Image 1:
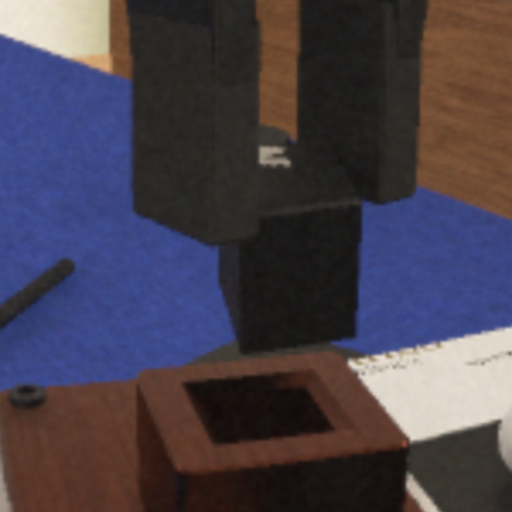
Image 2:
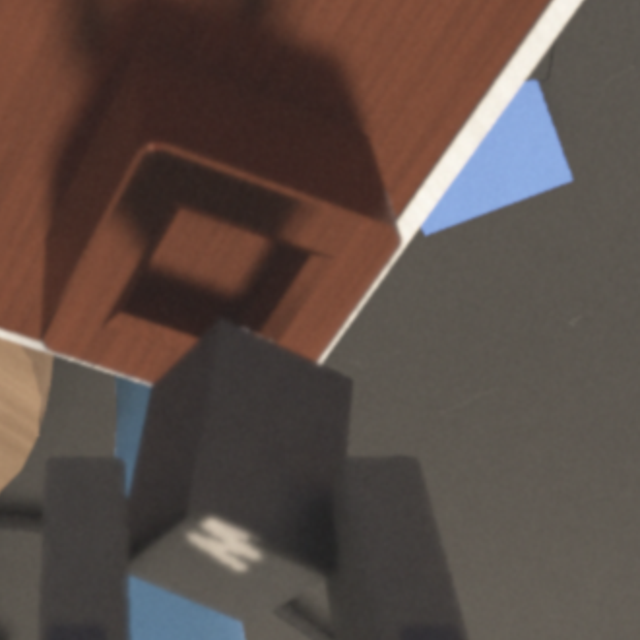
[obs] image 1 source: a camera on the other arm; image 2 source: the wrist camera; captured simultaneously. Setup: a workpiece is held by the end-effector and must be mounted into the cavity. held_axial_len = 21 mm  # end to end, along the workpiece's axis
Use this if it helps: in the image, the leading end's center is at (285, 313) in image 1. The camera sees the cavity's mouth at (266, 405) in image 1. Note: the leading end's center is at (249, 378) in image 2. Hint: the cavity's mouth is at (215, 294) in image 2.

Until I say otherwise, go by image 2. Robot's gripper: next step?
Swing the workpiece's tail end 14° right and 11° to the near side, pivoting on its leading end. Turn it 3° counterclockwise, as seen from its tail end. Move the workpiece 2 mm left and 1 mm to the near side. Then push it straight in.
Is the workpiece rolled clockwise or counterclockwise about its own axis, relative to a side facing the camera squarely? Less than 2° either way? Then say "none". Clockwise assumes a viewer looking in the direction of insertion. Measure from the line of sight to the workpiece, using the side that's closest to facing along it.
Clockwise
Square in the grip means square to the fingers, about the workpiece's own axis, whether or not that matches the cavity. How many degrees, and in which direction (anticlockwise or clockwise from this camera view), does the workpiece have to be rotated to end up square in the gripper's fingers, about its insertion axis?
26°, anticlockwise
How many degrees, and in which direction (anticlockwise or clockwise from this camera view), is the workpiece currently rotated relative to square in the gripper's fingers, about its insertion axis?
26°, clockwise
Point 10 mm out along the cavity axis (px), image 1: (268, 333)
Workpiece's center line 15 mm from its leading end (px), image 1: (286, 215)
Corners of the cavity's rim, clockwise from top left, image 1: (196, 386), (305, 375), (341, 424), (223, 438)
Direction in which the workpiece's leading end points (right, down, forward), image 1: [0.03, 0.85, 0.52]
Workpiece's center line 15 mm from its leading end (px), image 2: (228, 515)
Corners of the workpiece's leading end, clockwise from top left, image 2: (158, 381), (223, 318), (346, 375), (273, 433)
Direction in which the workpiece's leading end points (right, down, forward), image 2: [0.23, -0.73, 0.64]
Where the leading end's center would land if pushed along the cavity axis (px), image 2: (238, 298)
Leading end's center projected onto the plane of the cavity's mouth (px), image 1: (283, 401)
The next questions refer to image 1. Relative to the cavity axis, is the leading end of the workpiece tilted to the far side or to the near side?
Far side
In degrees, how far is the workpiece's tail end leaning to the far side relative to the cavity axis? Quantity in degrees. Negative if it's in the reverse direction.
-17
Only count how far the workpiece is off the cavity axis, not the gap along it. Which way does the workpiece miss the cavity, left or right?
right
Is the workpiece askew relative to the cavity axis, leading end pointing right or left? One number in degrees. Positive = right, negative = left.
1
